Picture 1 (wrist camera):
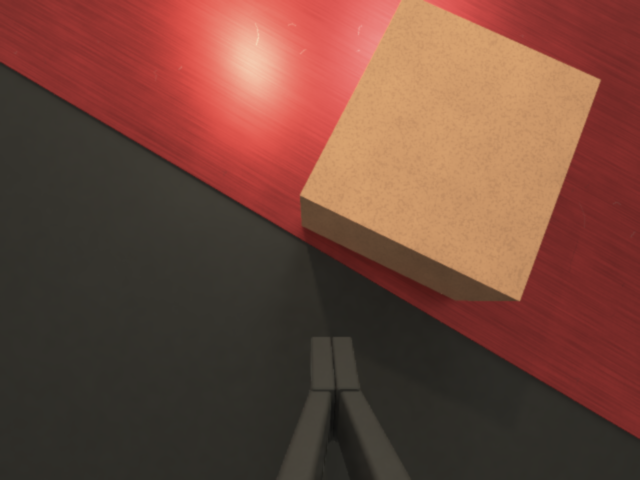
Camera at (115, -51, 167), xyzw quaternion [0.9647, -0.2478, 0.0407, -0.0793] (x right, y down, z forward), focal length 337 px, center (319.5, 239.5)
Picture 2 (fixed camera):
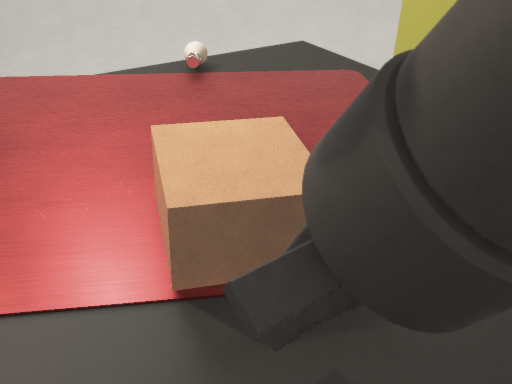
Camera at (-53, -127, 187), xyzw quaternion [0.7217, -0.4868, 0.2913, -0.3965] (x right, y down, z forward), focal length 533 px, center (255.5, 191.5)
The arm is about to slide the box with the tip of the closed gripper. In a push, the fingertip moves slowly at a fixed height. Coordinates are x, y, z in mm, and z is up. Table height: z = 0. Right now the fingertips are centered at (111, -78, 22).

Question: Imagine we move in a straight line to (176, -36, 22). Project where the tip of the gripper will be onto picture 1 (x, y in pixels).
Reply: (410, 203)

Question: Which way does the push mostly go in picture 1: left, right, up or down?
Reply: up

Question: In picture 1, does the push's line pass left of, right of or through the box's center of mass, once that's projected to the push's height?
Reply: Through it

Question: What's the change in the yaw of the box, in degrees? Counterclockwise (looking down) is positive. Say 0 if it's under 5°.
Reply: 0
